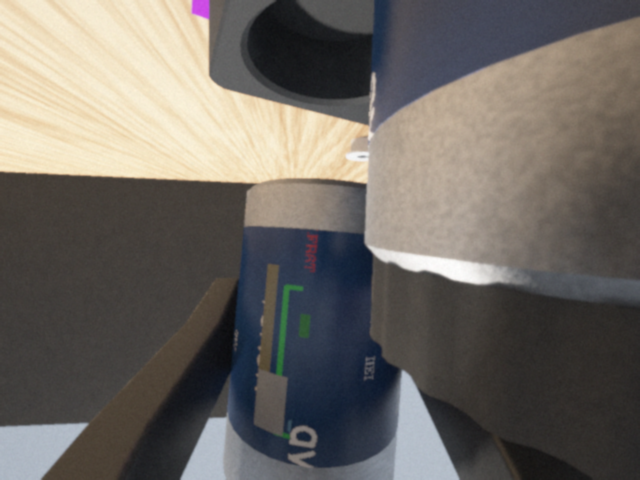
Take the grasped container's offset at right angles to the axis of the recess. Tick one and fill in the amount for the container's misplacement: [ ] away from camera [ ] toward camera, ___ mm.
Toward camera, 3 mm
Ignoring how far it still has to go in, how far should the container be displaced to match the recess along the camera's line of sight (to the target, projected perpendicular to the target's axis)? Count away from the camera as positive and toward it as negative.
+3 mm
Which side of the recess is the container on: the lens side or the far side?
the lens side
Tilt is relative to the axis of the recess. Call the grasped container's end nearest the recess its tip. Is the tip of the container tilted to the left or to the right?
The tip is tilted to the right.
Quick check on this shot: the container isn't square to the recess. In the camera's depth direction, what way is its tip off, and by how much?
Away from the camera, 4.4°
